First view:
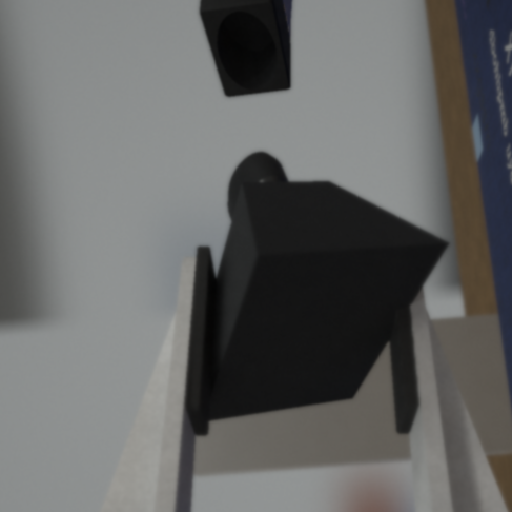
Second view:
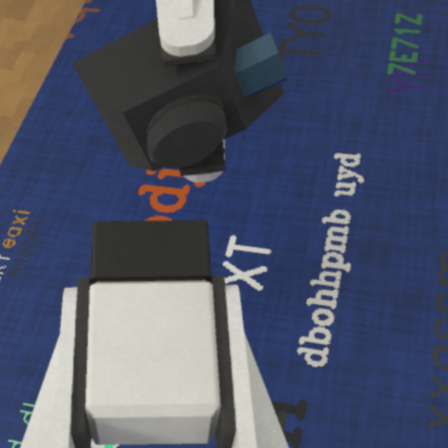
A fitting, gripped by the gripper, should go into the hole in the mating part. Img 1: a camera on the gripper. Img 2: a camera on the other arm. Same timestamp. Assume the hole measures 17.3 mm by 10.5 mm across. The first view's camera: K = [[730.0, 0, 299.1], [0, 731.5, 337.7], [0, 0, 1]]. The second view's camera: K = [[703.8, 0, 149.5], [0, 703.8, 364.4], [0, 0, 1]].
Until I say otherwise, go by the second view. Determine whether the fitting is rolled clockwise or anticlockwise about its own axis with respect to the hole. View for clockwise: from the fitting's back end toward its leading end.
Clockwise

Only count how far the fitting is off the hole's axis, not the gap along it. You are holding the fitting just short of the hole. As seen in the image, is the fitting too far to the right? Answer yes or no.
Yes

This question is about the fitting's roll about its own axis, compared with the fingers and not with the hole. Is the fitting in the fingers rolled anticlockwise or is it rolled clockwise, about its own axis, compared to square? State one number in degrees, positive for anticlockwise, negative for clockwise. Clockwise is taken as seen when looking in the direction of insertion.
-17

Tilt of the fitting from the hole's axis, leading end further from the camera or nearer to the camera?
Nearer

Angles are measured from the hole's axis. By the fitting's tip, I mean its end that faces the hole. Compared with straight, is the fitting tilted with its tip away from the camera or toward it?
It's tilted with its tip toward the camera.
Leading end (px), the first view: x=251, y=182
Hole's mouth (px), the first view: x=247, y=53
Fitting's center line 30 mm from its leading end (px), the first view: x=306, y=320
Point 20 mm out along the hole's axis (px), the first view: x=244, y=135
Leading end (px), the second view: x=187, y=145
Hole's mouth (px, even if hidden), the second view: x=150, y=243
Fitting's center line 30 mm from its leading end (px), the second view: x=180, y=85
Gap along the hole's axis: 23.8 mm
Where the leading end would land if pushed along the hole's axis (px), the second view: x=192, y=241
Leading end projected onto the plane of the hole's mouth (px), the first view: x=254, y=85

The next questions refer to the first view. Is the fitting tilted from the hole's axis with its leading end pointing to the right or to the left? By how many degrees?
Left, 17°

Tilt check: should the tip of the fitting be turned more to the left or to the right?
right
